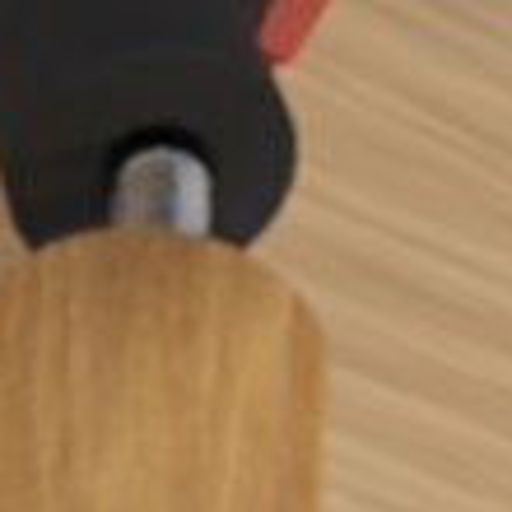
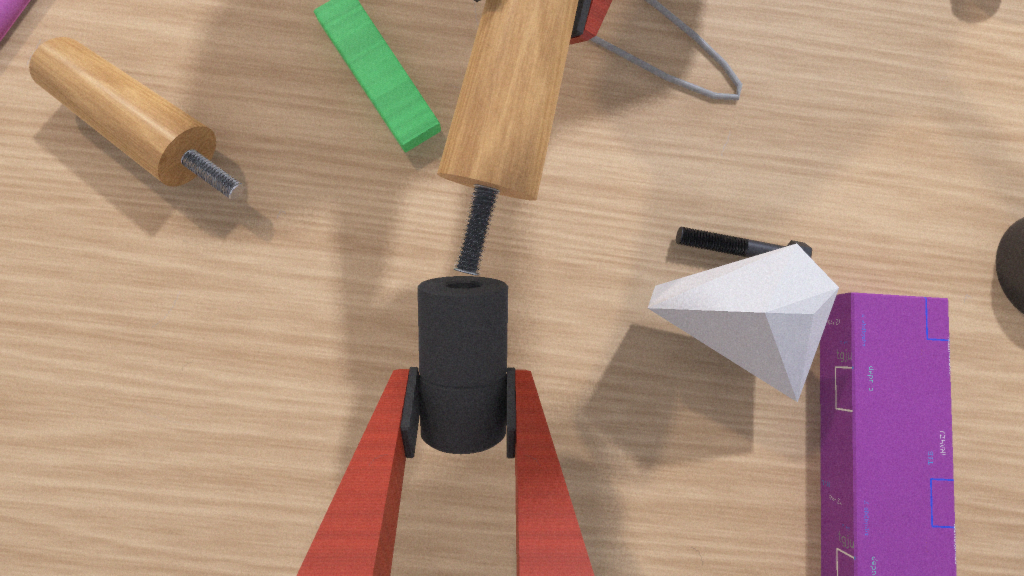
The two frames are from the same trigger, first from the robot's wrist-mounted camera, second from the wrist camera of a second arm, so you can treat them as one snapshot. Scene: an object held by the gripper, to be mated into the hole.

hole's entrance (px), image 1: [155, 176]
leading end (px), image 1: [163, 186]
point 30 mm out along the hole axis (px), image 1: [271, 489]
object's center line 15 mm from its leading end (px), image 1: [150, 337]
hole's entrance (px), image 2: [463, 284]
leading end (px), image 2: [466, 272]
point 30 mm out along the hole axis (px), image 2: [462, 139]
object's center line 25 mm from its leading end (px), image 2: [494, 156]
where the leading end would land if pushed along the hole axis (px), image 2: [466, 285]
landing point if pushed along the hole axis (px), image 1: [154, 160]

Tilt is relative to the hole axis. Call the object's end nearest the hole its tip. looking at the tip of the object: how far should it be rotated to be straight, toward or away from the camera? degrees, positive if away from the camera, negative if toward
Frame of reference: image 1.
-5°

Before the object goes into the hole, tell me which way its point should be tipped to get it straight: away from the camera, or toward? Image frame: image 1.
Toward

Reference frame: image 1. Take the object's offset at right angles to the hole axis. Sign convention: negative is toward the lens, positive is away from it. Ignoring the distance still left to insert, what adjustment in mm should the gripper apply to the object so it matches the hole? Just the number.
1.2

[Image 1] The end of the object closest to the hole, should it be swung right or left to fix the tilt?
It should be swung left.

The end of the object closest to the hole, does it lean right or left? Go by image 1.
It leans right.
